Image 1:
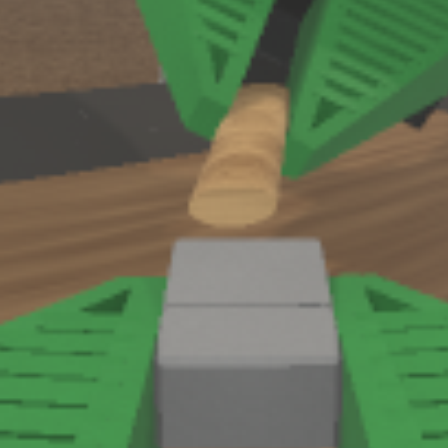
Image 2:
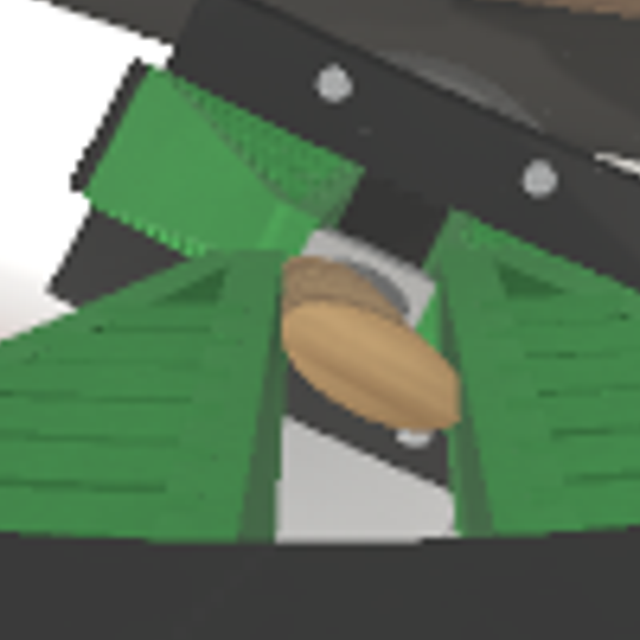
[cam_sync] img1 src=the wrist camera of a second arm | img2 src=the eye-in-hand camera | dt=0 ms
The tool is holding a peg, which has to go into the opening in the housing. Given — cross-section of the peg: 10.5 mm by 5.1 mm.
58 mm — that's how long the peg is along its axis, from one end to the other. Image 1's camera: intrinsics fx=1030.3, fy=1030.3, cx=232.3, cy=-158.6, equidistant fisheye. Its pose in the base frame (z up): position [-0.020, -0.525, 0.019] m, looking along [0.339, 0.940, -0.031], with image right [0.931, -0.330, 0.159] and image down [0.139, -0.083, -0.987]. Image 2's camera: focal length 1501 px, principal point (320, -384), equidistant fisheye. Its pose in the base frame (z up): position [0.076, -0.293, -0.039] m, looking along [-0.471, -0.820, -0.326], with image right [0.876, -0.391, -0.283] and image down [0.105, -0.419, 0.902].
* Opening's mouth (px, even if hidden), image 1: (247, 280)
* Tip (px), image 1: (232, 206)
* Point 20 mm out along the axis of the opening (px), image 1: (247, 209)
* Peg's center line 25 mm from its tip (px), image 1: (247, 149)
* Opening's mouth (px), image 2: (357, 293)
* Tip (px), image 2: (335, 293)
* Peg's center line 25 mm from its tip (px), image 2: (347, 315)
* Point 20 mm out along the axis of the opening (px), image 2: (351, 305)
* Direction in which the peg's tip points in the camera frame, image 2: [-0.02, 0.37, 0.93]
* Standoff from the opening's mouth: 23.0 mm
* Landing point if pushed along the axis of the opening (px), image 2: (345, 280)
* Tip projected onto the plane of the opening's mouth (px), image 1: (229, 287)

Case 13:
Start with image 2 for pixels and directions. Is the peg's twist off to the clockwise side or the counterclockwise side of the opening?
clockwise

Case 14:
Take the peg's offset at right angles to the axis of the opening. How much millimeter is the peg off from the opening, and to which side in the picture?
1.2 mm to the left

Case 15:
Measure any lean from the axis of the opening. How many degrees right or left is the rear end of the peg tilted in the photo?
4.3° right.

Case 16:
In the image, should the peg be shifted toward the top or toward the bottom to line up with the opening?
Toward the bottom

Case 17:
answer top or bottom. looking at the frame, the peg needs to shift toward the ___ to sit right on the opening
bottom

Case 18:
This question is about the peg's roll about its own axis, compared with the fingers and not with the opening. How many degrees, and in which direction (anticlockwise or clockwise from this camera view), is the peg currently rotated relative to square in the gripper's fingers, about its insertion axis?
31.7°, clockwise

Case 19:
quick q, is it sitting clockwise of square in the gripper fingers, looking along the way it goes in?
yes

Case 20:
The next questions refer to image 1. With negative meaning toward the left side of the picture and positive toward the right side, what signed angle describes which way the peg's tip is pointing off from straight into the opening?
-4.1°

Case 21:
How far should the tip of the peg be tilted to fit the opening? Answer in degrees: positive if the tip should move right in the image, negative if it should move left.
+4.1°

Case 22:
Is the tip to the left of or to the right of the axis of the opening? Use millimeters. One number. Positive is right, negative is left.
-1.7

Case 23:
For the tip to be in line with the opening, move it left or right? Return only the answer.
Right

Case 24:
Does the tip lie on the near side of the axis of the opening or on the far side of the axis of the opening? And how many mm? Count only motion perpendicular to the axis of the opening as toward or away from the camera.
0.7 mm to the far side
